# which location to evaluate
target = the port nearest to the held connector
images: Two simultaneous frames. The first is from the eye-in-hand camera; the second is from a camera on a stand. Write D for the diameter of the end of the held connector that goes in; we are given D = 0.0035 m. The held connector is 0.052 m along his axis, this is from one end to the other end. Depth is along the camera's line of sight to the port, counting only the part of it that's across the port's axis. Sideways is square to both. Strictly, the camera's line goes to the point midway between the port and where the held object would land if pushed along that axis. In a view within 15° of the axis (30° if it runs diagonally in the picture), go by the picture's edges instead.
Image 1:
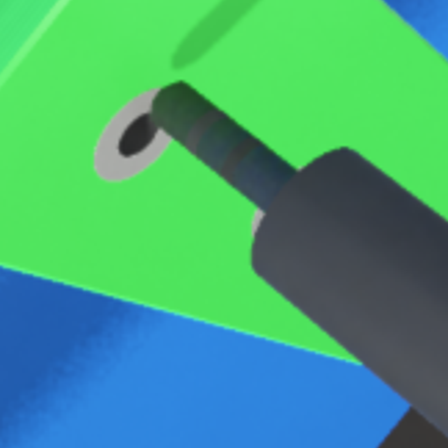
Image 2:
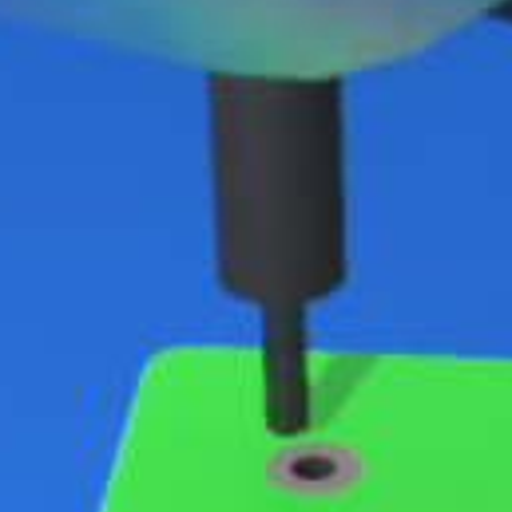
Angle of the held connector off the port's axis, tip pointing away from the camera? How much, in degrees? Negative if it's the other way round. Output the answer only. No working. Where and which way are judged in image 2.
0
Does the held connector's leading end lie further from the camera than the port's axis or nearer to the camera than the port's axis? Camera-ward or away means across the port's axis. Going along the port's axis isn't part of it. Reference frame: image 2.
further
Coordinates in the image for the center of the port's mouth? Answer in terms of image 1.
x=139, y=134
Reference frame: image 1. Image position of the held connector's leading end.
x=165, y=98
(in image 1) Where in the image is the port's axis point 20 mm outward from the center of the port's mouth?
x=342, y=302
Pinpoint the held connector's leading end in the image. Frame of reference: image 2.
x=287, y=429
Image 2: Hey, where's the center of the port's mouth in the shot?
x=313, y=468
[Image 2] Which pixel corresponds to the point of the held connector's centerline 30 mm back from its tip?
x=274, y=85
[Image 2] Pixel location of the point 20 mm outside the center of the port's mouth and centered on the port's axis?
x=308, y=244
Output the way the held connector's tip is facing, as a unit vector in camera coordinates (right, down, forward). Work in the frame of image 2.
[-0.01, 0.83, 0.56]
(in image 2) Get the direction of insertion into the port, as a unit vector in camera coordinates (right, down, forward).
[-0.01, 0.83, 0.56]
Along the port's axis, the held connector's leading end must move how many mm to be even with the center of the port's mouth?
1 mm
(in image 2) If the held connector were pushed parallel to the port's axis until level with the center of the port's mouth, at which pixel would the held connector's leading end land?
x=288, y=445
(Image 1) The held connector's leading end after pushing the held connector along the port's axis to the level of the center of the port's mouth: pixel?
x=151, y=87
